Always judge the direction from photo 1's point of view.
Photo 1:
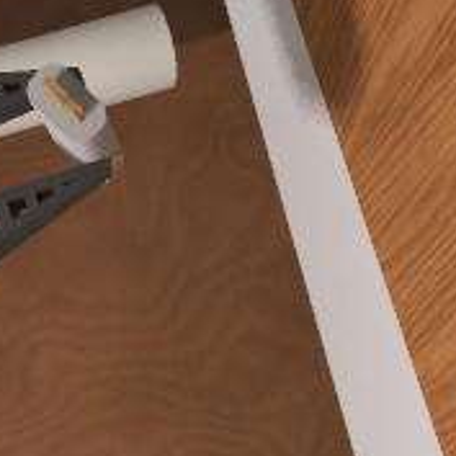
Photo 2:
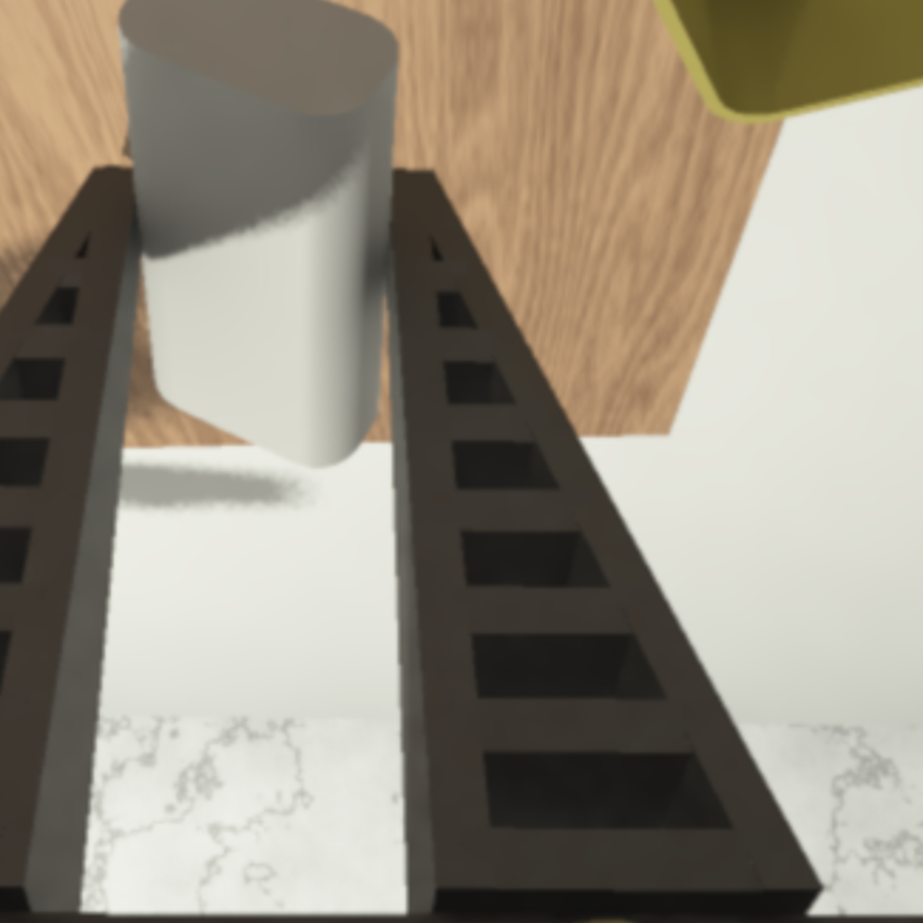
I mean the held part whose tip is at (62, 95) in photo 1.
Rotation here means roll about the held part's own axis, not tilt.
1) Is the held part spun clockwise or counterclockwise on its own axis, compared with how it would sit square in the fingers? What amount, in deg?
29° counterclockwise
